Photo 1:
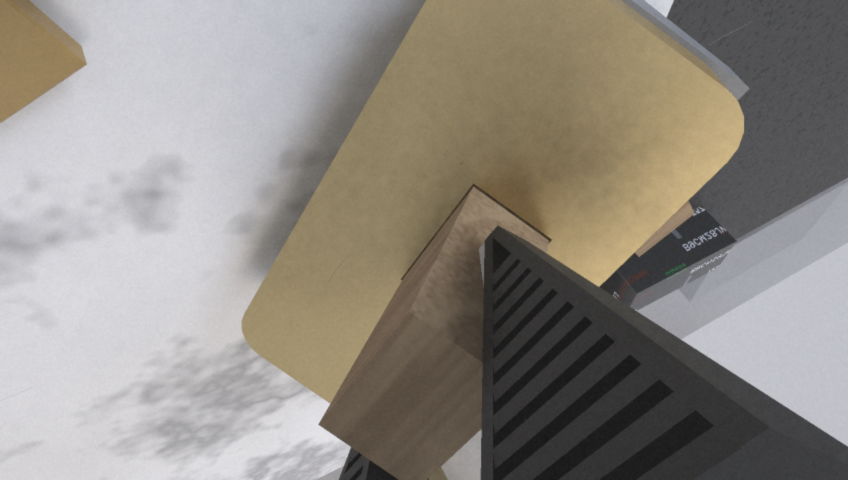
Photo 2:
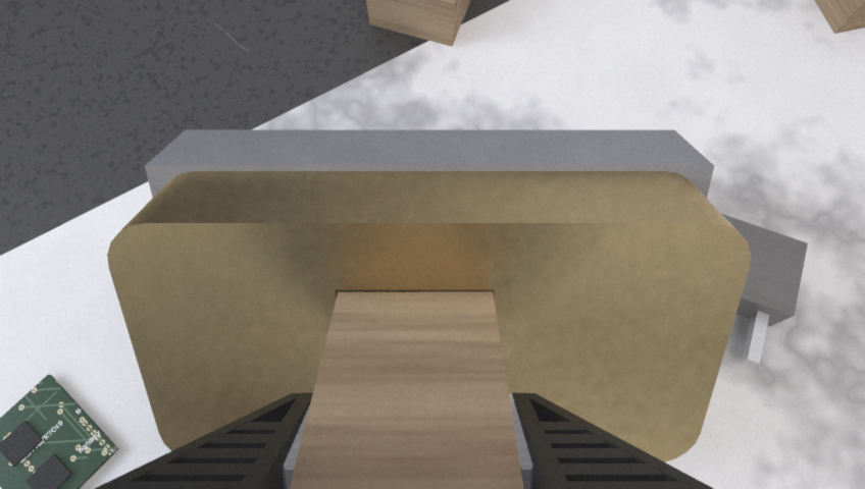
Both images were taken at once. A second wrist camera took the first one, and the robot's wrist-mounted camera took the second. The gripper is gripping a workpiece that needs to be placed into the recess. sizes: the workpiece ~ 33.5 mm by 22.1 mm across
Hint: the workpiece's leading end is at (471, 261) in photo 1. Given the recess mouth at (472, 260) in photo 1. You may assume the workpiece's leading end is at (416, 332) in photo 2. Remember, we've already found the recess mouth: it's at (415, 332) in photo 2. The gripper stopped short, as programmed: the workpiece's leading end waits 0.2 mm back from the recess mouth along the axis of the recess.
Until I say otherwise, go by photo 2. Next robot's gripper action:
It's lined up and straight, so guide it straight in.
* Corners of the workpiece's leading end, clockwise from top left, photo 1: (473, 186), (548, 240), (470, 327), (402, 279)
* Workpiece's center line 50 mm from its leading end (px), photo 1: (418, 393)
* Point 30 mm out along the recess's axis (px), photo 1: (445, 328)
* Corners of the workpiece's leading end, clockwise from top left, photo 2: (338, 292), (492, 292), (488, 370), (345, 370)
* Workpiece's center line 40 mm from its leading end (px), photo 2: (410, 478)
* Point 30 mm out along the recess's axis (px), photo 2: (411, 432)
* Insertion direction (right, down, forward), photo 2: [0.00, -0.48, 0.88]
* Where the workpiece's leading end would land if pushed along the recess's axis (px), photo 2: (416, 332)
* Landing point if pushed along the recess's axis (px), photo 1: (471, 261)
